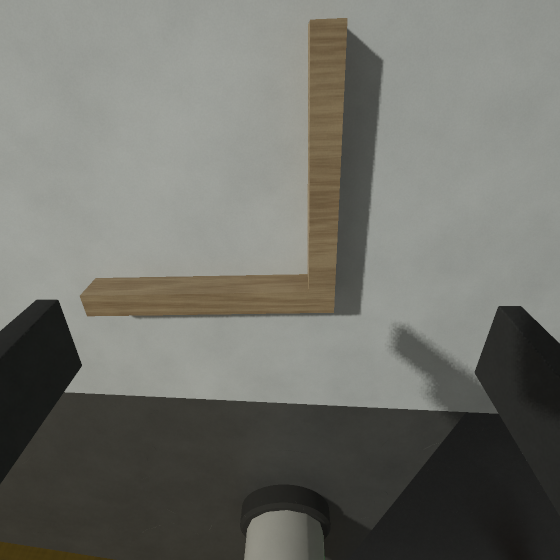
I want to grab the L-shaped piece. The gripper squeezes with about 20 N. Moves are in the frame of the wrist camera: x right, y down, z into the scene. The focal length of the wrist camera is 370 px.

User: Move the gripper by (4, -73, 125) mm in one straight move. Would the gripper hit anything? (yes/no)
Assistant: yes

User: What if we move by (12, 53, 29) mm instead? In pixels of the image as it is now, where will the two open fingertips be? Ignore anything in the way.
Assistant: (156, 480) and (473, 488)

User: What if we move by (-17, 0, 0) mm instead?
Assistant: (5, 334) and (417, 341)

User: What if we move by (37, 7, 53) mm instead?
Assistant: (237, 333) and (503, 338)

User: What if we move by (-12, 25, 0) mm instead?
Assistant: (23, 431) and (436, 440)

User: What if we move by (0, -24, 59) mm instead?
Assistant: (150, 256) and (406, 258)
